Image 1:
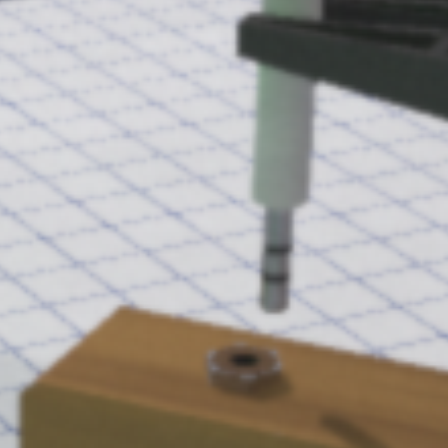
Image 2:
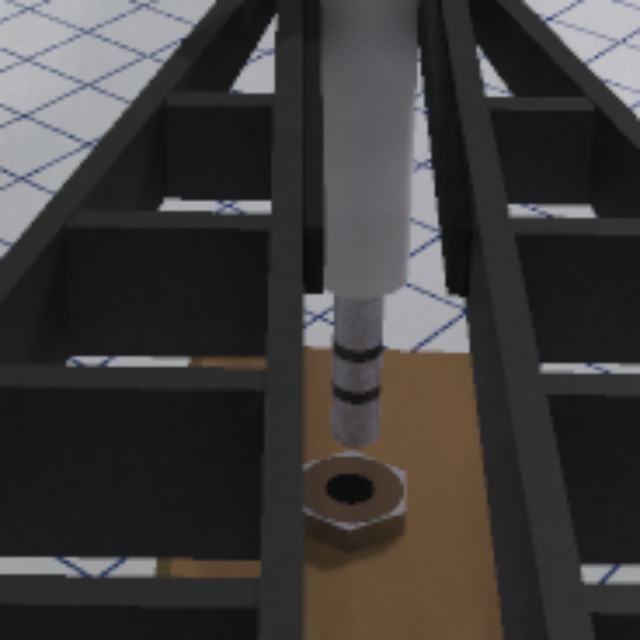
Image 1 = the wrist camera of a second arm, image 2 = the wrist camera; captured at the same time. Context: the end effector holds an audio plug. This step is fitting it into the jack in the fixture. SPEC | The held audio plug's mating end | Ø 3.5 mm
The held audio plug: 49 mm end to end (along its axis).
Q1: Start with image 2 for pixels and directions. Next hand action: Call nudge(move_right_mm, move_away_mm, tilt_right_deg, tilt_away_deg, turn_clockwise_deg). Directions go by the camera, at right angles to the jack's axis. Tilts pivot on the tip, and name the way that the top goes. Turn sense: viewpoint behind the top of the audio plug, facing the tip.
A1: nudge(-0.2, 3.3, 0, 0, 0)
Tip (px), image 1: (273, 310)
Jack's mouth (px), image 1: (244, 360)
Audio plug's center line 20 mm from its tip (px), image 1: (282, 149)
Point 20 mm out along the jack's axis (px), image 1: (252, 203)
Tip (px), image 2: (354, 438)
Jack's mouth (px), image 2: (350, 489)
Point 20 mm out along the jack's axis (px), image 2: (357, 260)
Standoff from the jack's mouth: 0.71 cm
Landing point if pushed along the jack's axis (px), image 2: (352, 517)
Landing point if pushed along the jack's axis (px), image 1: (270, 364)
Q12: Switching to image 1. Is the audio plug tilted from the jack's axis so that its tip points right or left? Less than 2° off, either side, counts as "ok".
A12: ok
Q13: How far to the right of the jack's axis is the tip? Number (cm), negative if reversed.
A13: 0.31
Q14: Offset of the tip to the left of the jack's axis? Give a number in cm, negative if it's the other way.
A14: -0.31
